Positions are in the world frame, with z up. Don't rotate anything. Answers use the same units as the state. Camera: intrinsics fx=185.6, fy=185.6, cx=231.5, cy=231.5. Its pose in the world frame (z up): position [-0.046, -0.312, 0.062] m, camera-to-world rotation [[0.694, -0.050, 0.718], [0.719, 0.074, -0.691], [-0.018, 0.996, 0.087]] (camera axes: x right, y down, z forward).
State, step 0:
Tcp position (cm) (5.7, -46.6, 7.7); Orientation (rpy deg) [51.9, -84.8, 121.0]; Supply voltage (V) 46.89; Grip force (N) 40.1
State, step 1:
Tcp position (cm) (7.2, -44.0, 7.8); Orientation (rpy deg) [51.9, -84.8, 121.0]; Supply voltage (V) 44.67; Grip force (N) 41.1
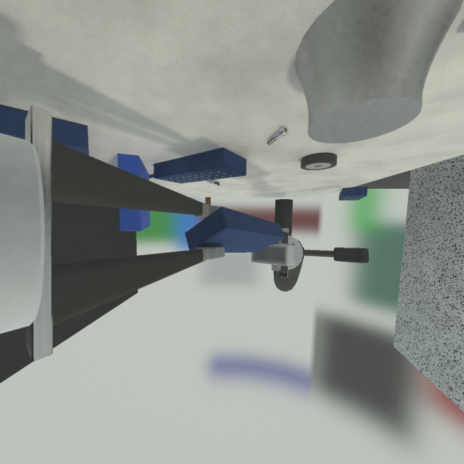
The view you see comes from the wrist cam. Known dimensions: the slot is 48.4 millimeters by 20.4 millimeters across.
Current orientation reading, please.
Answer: [51.9, -84.8, 121.0]
